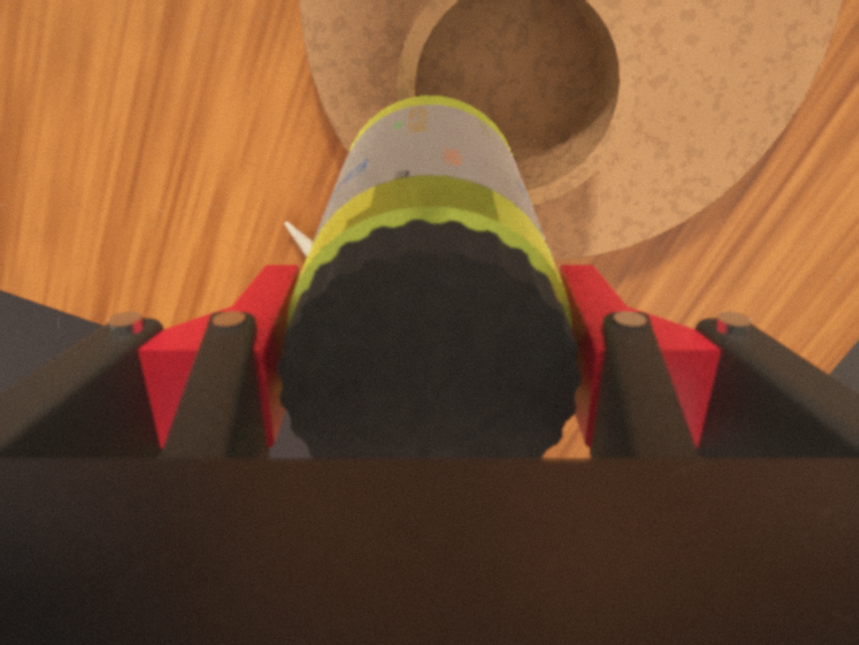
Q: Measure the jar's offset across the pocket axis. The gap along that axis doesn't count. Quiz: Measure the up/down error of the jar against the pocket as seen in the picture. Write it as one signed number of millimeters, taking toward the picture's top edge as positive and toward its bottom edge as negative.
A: -23 mm
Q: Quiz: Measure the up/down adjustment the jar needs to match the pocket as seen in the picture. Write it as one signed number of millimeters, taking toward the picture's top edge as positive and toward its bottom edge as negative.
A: +23 mm
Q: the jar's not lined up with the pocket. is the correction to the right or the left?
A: to the right
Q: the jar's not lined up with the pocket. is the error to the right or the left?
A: to the left
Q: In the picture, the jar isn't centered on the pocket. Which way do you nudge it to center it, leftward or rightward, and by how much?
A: Rightward, 24 mm
